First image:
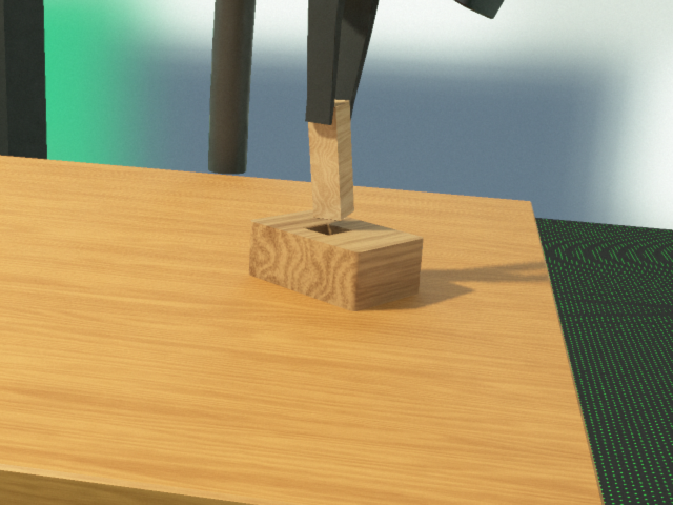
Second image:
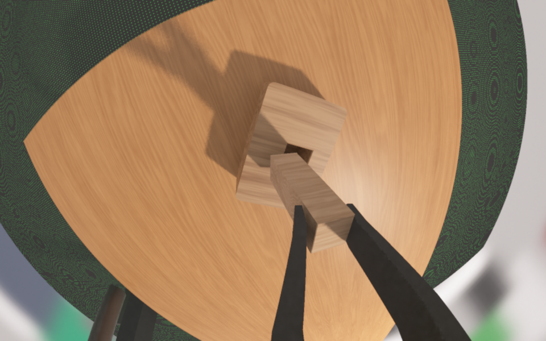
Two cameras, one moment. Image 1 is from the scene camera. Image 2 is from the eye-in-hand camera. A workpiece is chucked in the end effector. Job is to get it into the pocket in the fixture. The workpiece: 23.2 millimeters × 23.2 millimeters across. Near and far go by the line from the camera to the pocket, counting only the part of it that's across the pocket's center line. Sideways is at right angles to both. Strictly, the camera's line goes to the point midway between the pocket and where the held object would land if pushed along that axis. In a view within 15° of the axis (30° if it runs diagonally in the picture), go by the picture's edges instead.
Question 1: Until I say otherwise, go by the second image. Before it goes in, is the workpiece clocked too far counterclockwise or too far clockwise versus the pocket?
counterclockwise
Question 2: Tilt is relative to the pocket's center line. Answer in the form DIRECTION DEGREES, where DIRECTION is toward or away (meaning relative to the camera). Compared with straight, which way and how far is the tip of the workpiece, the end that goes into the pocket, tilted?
toward 6
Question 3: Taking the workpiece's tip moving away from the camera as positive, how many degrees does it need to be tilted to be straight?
6°
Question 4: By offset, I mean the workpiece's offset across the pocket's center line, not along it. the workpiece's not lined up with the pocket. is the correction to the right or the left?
to the right
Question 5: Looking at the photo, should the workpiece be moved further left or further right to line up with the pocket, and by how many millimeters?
Further right, 12.8 mm
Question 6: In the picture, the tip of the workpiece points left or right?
left
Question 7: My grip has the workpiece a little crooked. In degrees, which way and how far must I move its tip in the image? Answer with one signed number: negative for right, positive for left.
-6°
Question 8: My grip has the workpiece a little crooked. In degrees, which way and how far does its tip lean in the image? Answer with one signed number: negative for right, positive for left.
6°
